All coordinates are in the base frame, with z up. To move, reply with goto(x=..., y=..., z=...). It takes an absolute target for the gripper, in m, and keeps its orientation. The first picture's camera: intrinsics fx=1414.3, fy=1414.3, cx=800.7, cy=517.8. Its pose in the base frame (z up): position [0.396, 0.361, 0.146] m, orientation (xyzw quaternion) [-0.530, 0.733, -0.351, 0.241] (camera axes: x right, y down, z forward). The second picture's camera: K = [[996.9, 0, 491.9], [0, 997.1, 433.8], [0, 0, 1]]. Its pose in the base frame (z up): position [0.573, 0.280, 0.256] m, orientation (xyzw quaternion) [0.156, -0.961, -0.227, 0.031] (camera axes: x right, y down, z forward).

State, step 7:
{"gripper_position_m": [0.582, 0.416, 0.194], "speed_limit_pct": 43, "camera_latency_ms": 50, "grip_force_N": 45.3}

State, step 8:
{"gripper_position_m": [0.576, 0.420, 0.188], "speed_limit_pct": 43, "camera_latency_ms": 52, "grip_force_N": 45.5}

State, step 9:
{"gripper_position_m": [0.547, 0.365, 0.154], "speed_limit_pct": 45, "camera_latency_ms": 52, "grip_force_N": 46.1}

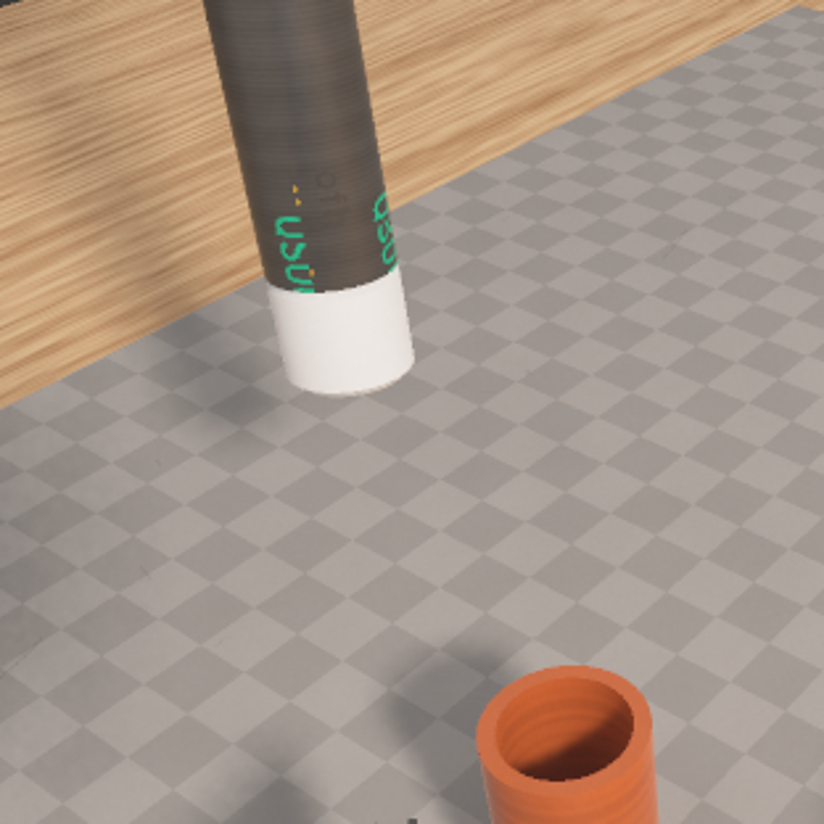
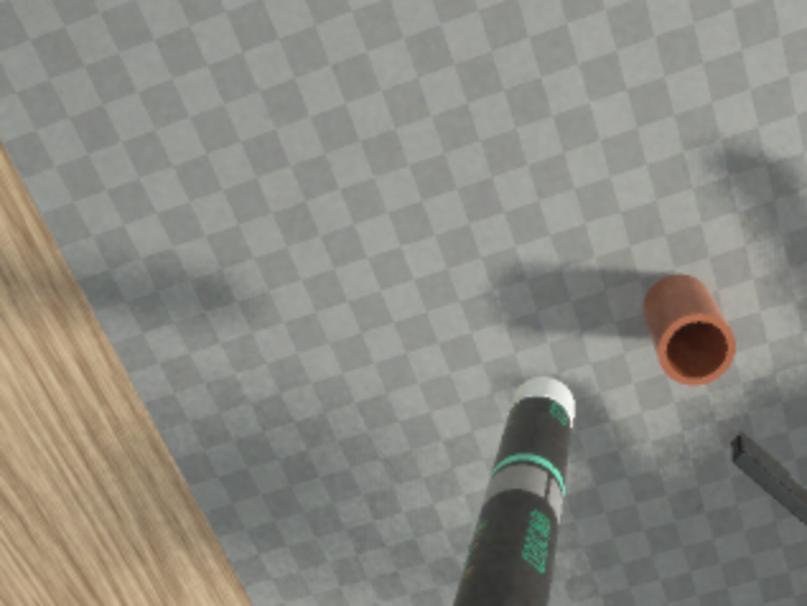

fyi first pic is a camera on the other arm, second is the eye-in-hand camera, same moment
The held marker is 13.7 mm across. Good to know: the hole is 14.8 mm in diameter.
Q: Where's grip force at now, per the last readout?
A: 46.1 N
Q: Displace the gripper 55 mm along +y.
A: goto(x=0.547, y=0.420, z=0.154)
